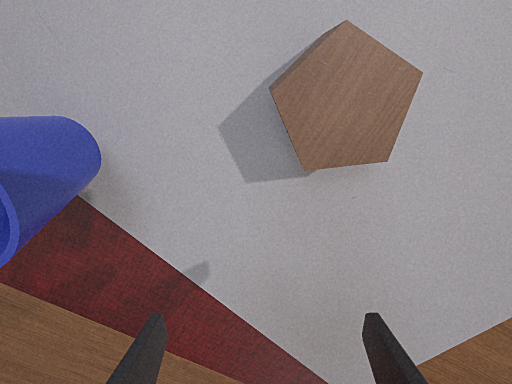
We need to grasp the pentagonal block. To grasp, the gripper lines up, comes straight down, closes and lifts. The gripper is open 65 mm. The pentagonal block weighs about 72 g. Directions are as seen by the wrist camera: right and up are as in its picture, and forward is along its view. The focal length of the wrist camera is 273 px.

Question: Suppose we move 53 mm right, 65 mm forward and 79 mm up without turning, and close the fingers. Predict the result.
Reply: A finger hits the pentagonal block on the way in.
